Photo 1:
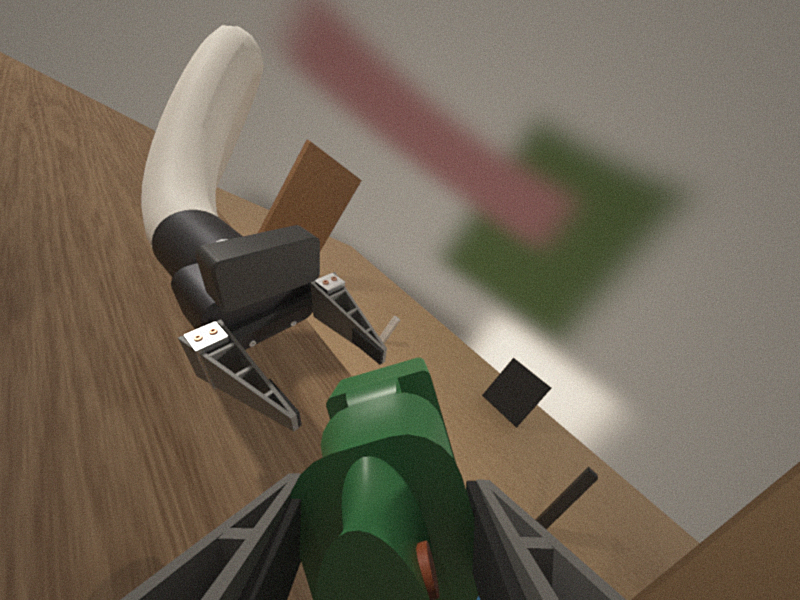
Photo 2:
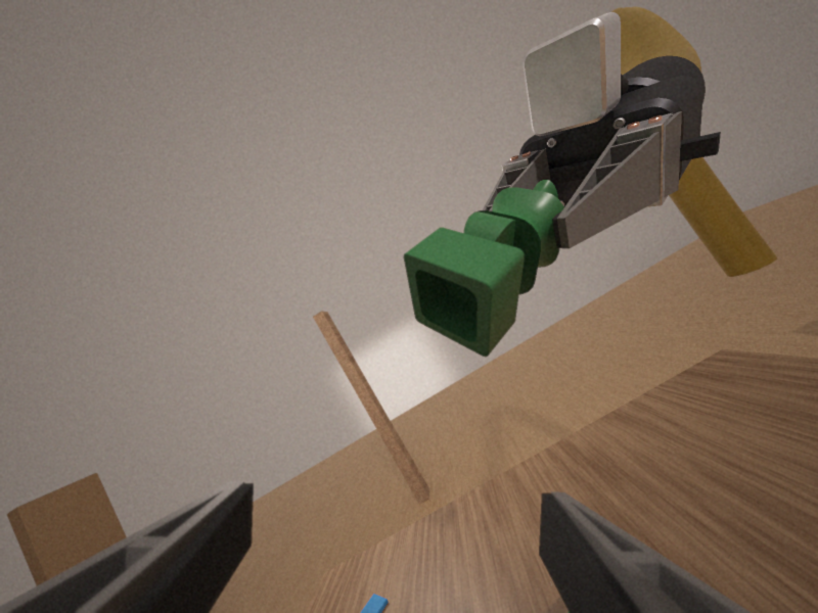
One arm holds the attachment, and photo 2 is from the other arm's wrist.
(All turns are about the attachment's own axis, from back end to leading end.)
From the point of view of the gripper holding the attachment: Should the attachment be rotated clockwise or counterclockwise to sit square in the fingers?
clockwise
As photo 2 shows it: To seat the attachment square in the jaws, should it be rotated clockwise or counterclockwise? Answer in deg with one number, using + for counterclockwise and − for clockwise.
19
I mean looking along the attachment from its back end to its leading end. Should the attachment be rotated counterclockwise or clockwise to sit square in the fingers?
clockwise
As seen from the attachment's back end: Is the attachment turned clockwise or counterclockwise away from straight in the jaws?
counterclockwise
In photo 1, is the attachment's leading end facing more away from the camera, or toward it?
away
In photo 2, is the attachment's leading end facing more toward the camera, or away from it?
toward
